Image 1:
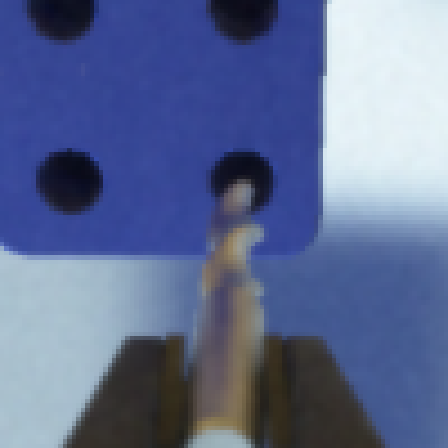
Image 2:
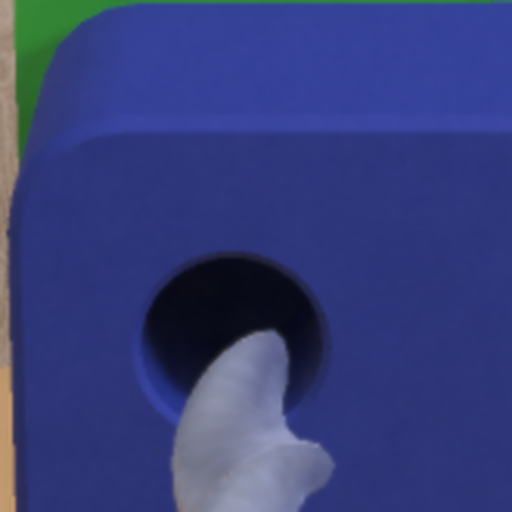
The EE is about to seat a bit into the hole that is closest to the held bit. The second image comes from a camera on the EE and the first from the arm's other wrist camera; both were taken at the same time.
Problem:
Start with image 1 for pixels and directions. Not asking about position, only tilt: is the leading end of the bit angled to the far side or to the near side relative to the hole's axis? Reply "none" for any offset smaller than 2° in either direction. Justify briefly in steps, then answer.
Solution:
Leading end at [237, 204]
50 mm back along its center line: [228, 333]
If it were straight, that would be at [237, 328]
The difference has a component of 5.8 px to the far side
At about 7.32 px/mm, that's 5.8 / 7.32 = 0.8 mm
Its tail end leans asin(0.8 / 50) = 1° that way, so its leading end points to the near side
Final answer: none

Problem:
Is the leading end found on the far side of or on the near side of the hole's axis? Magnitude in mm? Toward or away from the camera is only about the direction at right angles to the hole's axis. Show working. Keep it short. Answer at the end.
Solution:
Image 1: leading end at [237, 204], hole at [243, 181]
Image 2: leading end at [247, 399], hole at [231, 347]
Let g be the gap along the axis, d the offset away from image 1's camera, and s the offset to the right in image 1
s ≈ -1.0 mm
In image 1 it looks 3.7 mm out along the axis: 0.29 g + 0.96 d + 0.01 s = 3.7
In image 2 it looks 3.0 mm out along the axis: 0.29 g - 0.96 d + 0.03 s = 3.0
Solving: g = 11.6 mm, d = 0.4 mm
Final answer: Far side, 0.4 mm
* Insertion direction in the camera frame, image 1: [0.01, -0.36, 0.93]
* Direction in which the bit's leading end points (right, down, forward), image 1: [0.03, -0.37, 0.93]
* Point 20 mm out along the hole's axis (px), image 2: [230, 449]
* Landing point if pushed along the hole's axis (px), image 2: [247, 342]
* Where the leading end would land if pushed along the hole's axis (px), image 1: [237, 183]
